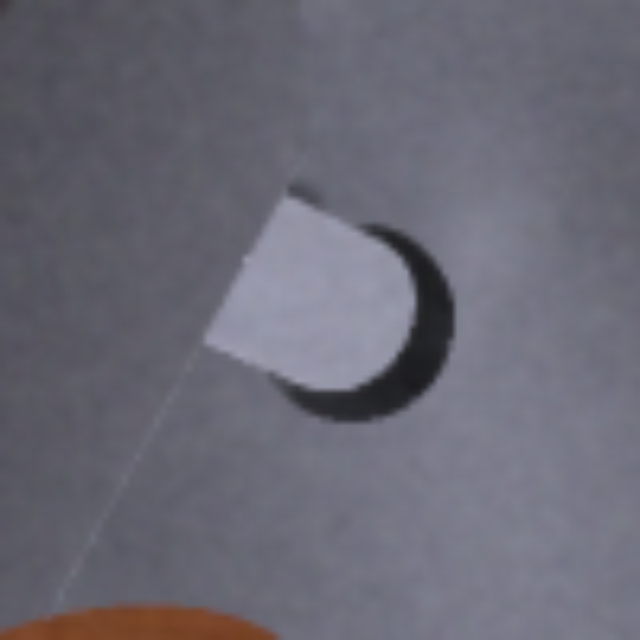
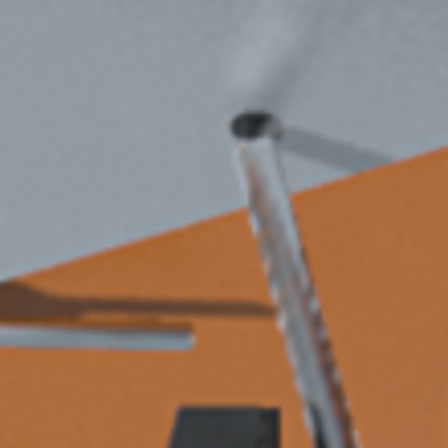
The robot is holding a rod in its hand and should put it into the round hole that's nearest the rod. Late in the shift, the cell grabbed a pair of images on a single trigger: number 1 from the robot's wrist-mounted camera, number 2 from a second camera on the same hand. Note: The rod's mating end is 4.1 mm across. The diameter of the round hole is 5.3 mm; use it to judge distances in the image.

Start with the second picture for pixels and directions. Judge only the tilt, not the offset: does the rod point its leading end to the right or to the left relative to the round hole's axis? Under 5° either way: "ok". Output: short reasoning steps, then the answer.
Leading end at [252, 144]
20 mm back along its center line: [307, 343]
If it were straight, that would be at [247, 332]
The difference has a component of 61.5 px to the right
At about 11.07 px/mm, that's 61.5 / 11.07 = 5.6 mm
Its rear end leans asin(5.6 / 20) = 16° that way, so its leading end points to the left
So: Left
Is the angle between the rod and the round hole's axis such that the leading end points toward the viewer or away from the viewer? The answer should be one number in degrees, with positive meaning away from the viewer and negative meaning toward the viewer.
-12
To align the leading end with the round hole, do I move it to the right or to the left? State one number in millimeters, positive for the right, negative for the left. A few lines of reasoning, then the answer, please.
Leading end at [252, 144], round hole at [257, 128]
Gap along the axis ≈ 1.8 mm
Pushed straight in, it lands at [253, 129]
Its miss has a component of 4.1 px to the left
Scale that way ≈ 10.65 px/mm
Offset = 4.1 / 10.65 = 0.4 mm
So: 0.4
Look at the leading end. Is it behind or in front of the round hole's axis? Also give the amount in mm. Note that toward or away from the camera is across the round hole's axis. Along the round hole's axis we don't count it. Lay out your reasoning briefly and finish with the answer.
The second picture: leading end at [252, 144], round hole at [257, 128]
The first picture: leading end at [350, 317], round hole at [354, 322]
Let g be the gap along the axis, d the offset away from the second picture's camera, and s the offset to the right in the second picture
s ≈ -0.4 mm
In the second picture it looks 1.6 mm out along the axis: 0.82 g + 0.58 d = 1.6
In the first picture it looks -0.1 mm across the axis (down is positive): -0.99 d - 0.1 s = -0.1
Solving: g = 1.9 mm, d = 0.1 mm
So: 0.1 mm behind
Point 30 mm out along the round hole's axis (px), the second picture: [249, 414]
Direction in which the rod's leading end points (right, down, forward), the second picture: [-0.26, -0.95, 0.19]
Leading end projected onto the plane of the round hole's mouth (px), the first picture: [370, 318]
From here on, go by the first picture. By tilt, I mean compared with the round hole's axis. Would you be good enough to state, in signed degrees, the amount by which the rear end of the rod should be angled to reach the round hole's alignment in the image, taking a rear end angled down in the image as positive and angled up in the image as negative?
+13°
